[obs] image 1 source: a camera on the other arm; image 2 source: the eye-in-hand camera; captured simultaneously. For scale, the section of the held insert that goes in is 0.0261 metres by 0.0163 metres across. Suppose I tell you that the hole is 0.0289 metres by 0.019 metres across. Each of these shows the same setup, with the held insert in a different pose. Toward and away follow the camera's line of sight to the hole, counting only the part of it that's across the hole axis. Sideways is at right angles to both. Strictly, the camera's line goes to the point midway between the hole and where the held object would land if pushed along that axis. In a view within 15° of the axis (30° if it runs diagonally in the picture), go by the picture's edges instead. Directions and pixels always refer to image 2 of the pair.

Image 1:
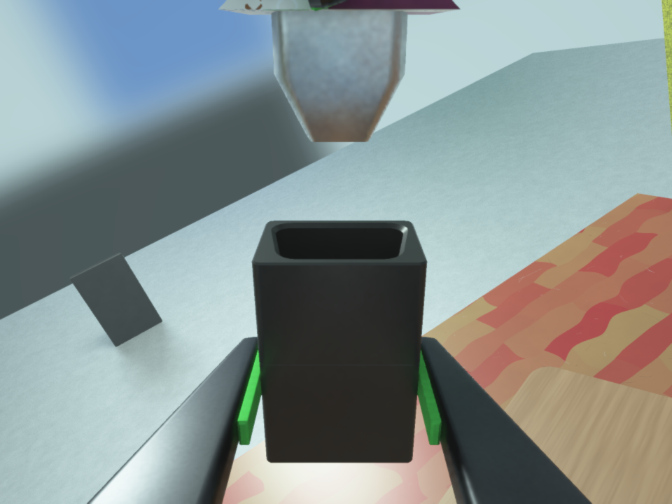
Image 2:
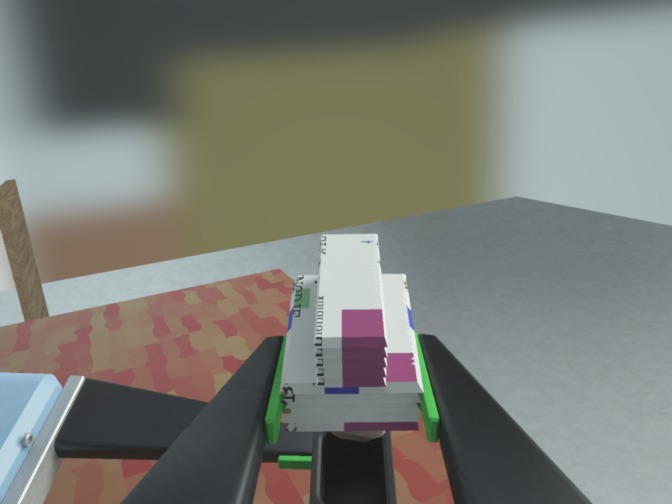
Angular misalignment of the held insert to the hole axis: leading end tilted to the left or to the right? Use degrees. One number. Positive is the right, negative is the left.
0
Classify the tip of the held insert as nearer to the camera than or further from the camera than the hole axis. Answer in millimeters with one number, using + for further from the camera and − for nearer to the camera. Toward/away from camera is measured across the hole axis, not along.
0.0
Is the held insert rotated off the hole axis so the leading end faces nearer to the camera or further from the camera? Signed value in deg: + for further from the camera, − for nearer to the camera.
0
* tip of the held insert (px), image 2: (351, 419)
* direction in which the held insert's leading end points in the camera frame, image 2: [0.02, 0.80, 0.60]
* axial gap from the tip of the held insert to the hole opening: 21.7 mm

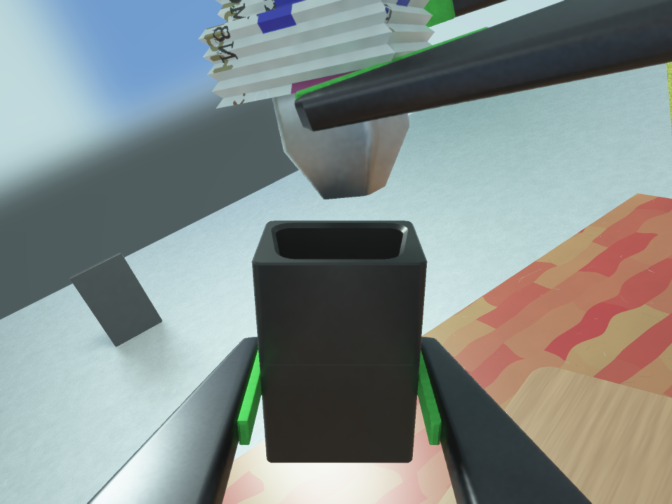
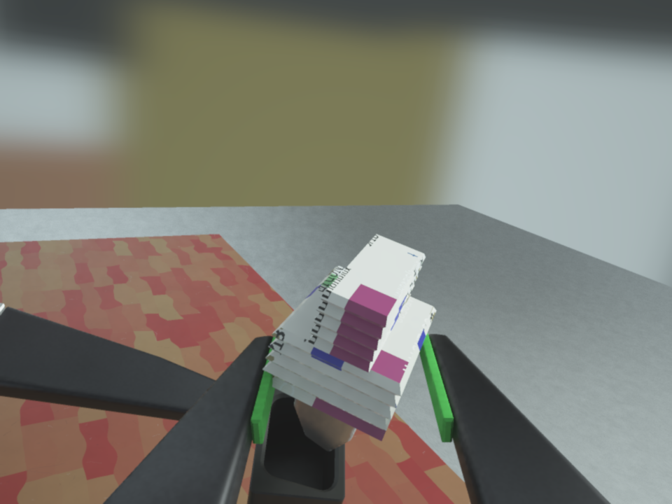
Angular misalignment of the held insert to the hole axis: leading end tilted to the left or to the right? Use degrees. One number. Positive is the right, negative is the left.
-3
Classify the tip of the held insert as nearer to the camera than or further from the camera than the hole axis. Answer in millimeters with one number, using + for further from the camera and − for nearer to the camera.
-1.6
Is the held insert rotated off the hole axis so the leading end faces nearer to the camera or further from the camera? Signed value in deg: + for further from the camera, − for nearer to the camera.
-11
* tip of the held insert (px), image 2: (325, 427)
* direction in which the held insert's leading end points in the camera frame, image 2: [-0.26, 0.86, 0.45]
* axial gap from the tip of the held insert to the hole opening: 8.9 mm

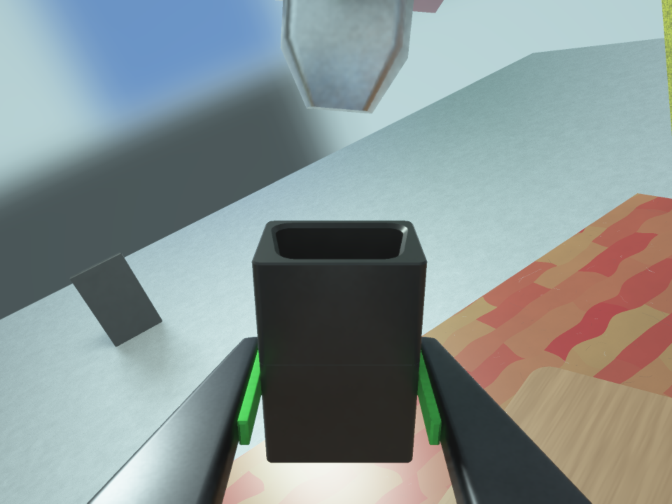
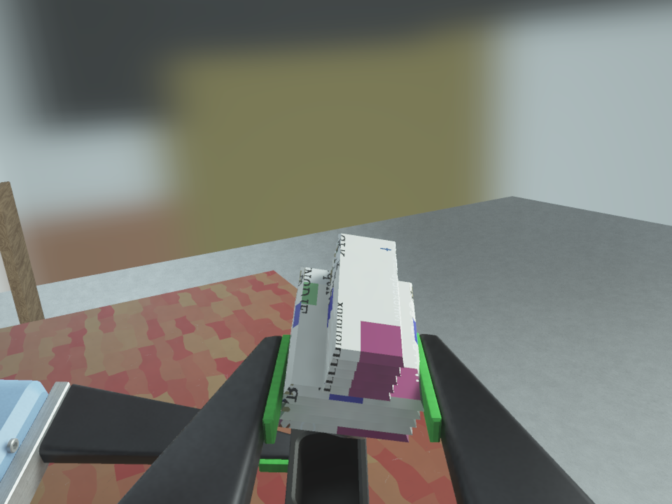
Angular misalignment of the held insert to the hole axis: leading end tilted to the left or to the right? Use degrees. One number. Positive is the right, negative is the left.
-11
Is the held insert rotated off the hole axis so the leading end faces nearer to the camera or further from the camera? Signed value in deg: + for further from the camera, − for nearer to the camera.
5
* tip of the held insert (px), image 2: (331, 413)
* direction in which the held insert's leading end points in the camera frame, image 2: [-0.17, 0.74, 0.65]
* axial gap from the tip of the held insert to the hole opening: 26.8 mm

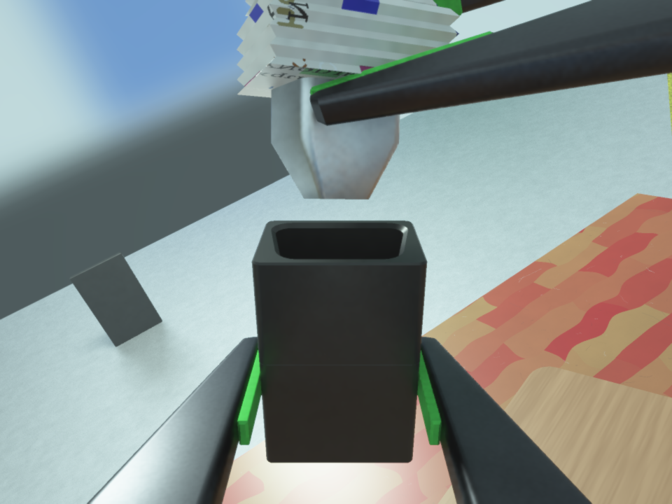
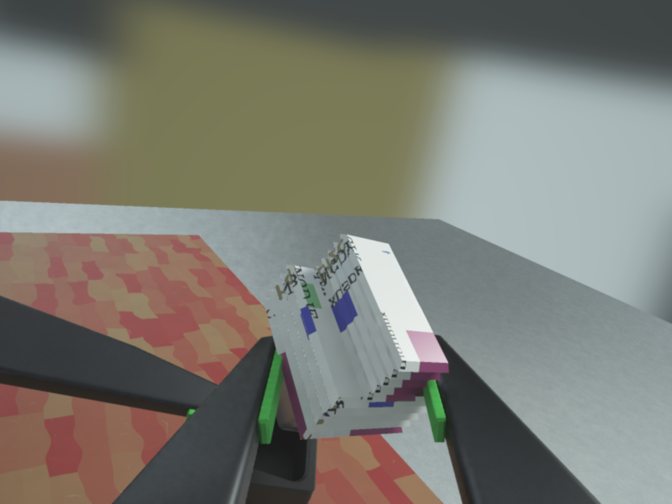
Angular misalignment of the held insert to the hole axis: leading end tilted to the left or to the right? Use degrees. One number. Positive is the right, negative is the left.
-17
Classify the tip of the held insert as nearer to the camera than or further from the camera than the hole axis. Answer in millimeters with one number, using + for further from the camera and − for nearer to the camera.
0.5
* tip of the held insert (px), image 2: (288, 409)
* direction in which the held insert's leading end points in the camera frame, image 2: [-0.52, 0.67, 0.53]
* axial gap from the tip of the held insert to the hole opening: 8.3 mm

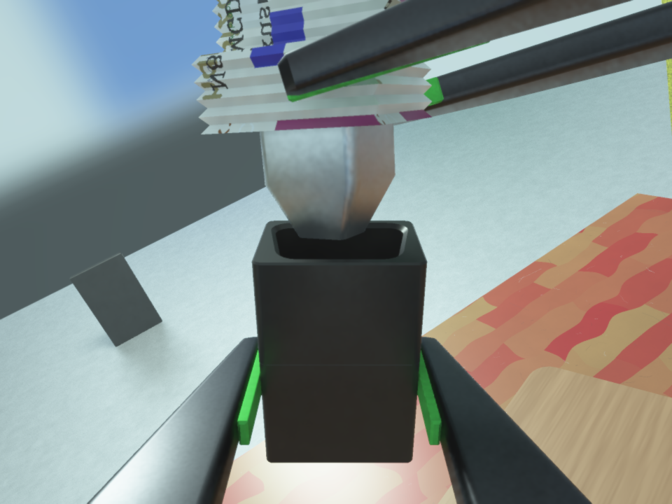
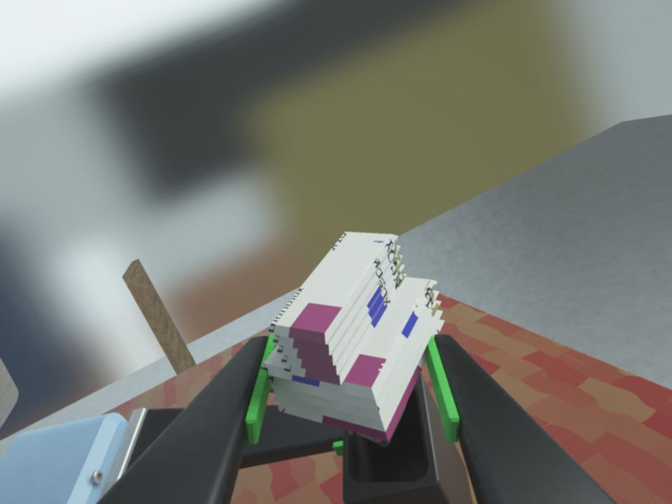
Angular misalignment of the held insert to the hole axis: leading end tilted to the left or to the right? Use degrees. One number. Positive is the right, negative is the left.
-9
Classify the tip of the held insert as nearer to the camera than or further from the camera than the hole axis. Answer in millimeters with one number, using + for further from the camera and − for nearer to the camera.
2.1
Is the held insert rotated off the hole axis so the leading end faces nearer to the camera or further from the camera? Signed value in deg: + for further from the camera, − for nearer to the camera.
0
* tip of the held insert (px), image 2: (382, 422)
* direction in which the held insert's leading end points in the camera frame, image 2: [0.25, 0.82, 0.52]
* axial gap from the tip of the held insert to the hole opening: 1.3 mm

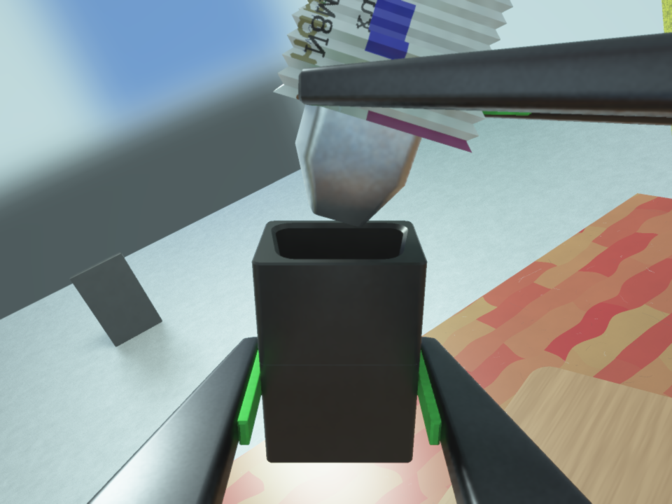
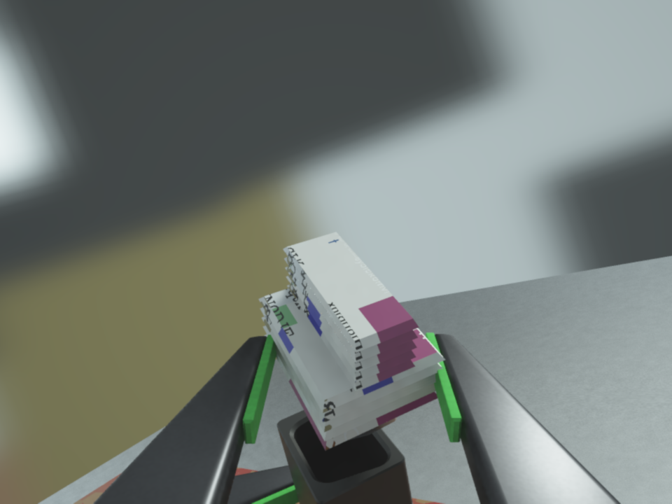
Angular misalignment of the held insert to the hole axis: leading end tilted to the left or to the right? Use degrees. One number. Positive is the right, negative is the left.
-7
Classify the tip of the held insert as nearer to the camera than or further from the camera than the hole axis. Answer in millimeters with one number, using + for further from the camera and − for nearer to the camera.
1.6
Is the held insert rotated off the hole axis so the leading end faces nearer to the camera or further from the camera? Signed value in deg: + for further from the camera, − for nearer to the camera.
16
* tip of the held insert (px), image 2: (347, 419)
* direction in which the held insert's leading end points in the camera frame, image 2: [0.02, 0.80, 0.60]
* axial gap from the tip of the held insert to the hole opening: 3.9 mm
